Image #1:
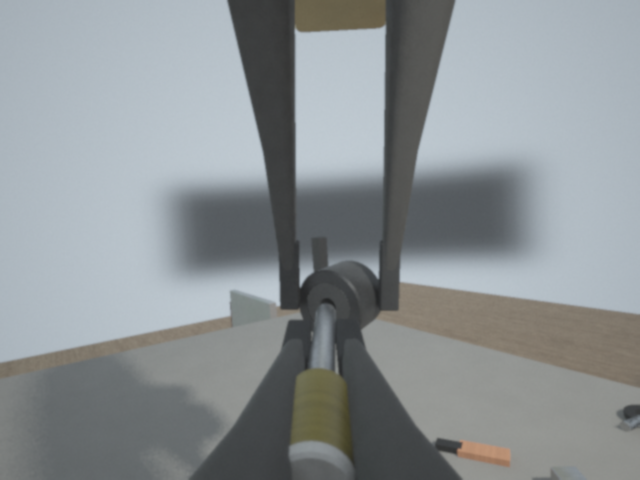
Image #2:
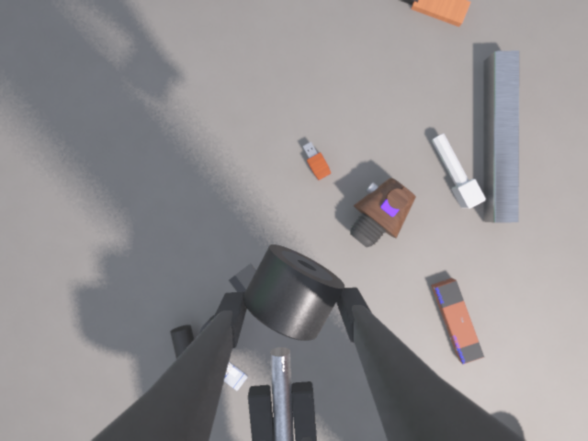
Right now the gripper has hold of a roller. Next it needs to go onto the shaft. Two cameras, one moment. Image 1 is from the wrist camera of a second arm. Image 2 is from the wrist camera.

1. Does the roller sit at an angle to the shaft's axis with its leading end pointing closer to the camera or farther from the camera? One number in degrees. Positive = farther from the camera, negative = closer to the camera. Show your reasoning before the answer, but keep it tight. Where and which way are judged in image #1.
Leading end at (327, 306)
20 mm back along its center line: (351, 294)
If it were straight, that would be at (328, 293)
The difference has a component of 2.5 px closer to the camera
At about 2.19 px/mm, that's 2.5 / 2.19 = 1.1 mm
Its back end leans asin(1.1 / 20) = 3° that way, so its leading end points farther from the camera
Answer: 3

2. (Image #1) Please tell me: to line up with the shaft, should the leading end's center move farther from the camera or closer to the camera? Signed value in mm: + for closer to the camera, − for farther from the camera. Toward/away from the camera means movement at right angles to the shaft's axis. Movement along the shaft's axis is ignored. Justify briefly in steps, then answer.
Image #1: leading end at (327, 306), shaft at (326, 312)
Image #2: leading end at (279, 315), shaft at (280, 351)
Let g be the gap along the axis, d the offset away from image #1's camera, and s the offset to the right in image #1
s ≈ 0.5 mm
In image #1 it looks 2.4 mm out along the axis: 0.32 g - 0.95 d = 2.4
In image #2 it looks 12.0 mm out along the axis: 0.9 g + 0.44 d + 0.01 s = 12.0
Solving: g = 12.5 mm, d = 1.7 mm
Answer: 1.7

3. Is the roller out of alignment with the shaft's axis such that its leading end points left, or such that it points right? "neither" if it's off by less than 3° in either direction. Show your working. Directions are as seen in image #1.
Leading end at (327, 306)
20 mm back along its center line: (351, 294)
If it were straight, that would be at (328, 293)
The difference has a component of 22.4 px right
At about 2.26 px/mm, that's 22.4 / 2.26 = 9.9 mm
Its back end leans asin(9.9 / 20) = 30° that way, so its leading end points left
Answer: Left
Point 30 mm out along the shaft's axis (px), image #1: (327, 290)
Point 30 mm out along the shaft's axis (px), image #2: (276, 269)
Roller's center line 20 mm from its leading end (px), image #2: (306, 267)
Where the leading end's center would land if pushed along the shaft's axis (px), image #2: (281, 349)
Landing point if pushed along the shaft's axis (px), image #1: (326, 317)
